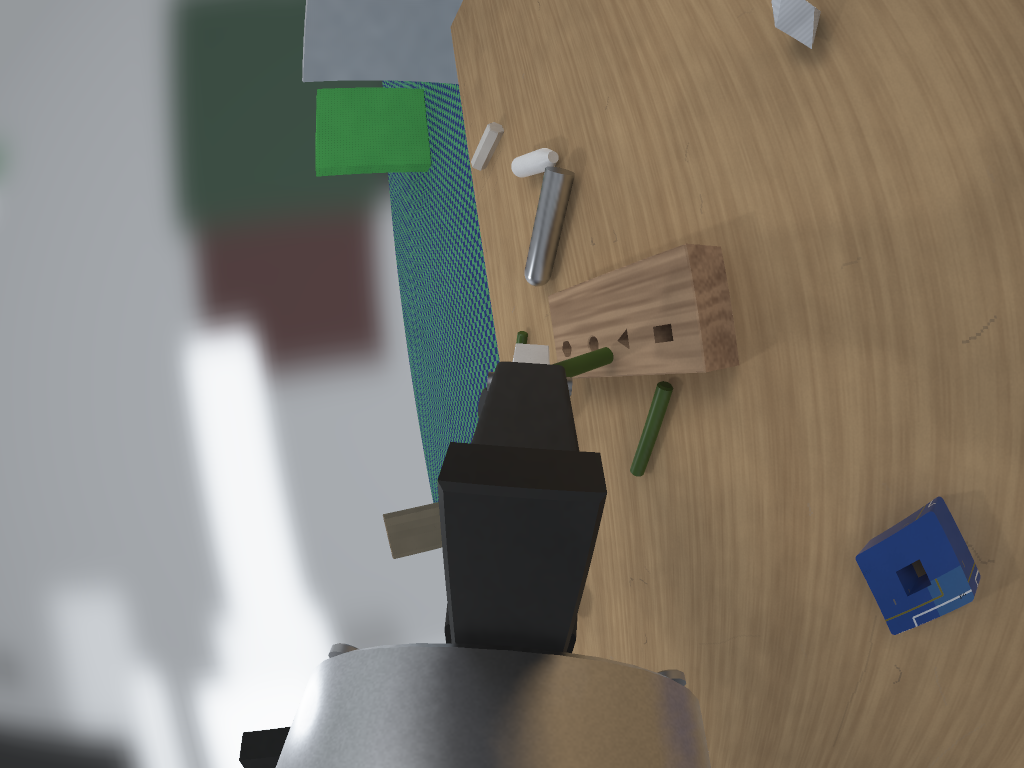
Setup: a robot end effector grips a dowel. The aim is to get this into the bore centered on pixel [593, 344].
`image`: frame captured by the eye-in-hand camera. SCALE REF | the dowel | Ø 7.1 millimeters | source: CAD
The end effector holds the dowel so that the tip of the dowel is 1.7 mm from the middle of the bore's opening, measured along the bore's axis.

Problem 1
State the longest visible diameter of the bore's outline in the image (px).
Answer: 17 px

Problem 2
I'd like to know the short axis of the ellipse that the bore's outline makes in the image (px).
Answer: 9 px

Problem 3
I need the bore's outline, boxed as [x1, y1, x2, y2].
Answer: [588, 336, 597, 353]

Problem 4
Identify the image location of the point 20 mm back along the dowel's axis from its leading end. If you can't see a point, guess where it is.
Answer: (572, 367)

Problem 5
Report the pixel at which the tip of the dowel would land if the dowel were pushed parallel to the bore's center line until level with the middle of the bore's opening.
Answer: (612, 354)

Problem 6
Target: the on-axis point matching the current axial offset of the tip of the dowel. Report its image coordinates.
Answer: (589, 345)

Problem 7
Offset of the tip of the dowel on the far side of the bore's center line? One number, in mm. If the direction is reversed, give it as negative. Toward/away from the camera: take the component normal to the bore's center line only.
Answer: -12.8

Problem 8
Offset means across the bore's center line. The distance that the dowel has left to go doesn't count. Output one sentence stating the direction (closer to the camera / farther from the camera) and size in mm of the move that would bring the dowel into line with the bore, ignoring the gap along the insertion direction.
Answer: Move it 12.8 mm farther from the camera.

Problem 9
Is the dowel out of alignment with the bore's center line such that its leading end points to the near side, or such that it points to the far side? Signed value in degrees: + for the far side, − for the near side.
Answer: 6

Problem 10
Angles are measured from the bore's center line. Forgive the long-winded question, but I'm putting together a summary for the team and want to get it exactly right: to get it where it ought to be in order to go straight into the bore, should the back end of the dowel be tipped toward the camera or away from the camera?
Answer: Away

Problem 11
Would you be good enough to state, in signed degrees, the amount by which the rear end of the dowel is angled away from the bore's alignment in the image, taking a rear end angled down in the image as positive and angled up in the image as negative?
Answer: +8°

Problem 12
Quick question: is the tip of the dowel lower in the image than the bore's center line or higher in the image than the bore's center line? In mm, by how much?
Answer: Lower, 5.2 mm

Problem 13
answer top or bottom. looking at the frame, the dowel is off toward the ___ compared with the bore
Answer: bottom
